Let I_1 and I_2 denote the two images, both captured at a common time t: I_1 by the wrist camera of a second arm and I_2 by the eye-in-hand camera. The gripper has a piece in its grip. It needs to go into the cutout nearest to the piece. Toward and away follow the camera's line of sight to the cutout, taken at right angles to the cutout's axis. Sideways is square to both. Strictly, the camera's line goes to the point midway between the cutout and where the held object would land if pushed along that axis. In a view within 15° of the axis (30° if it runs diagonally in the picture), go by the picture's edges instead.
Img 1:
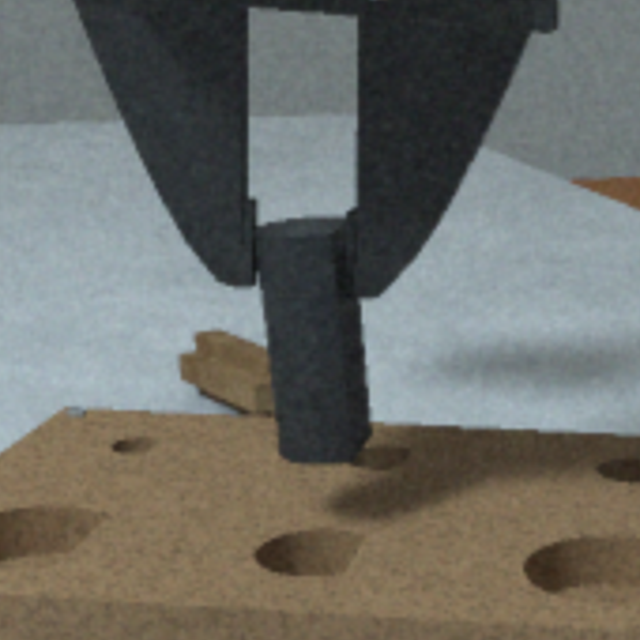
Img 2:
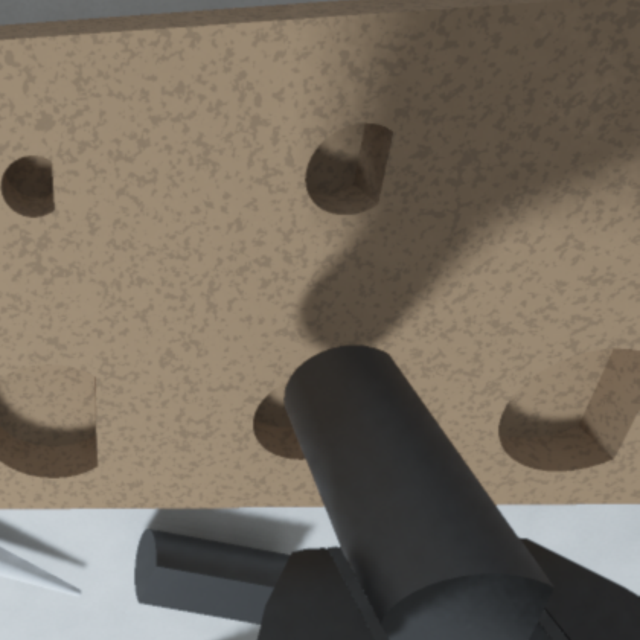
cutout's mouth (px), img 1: (318, 552)
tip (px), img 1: (333, 448)
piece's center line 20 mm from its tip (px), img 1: (323, 353)
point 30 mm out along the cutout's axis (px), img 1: (311, 405)
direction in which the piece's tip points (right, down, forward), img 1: [0.04, 0.93, 0.36]
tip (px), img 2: (344, 393)
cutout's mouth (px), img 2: (308, 419)
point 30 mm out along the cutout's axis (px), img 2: (367, 532)
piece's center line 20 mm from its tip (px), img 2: (388, 473)
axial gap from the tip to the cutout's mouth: 1.5 cm
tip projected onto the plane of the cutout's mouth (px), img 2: (315, 347)
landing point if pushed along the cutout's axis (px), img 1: (336, 516)

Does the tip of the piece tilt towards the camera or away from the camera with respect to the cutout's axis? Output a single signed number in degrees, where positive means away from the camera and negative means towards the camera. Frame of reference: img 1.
-1

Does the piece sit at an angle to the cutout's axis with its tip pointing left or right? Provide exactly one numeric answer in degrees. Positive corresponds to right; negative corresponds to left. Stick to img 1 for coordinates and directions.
3

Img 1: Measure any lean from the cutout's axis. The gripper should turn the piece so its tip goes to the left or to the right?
So the tip goes to the left.

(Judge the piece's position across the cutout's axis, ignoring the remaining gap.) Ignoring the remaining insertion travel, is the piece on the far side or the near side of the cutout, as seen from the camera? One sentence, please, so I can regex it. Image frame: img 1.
It is on the far side.

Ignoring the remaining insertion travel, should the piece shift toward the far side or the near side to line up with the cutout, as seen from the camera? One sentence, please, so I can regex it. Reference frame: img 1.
It should shift toward the near side.

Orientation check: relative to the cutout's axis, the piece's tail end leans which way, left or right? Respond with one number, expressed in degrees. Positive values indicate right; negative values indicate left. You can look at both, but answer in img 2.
-3

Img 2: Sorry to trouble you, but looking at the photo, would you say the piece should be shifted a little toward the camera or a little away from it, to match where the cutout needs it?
away

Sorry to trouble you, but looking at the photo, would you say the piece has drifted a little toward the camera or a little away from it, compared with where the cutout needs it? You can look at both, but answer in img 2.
toward
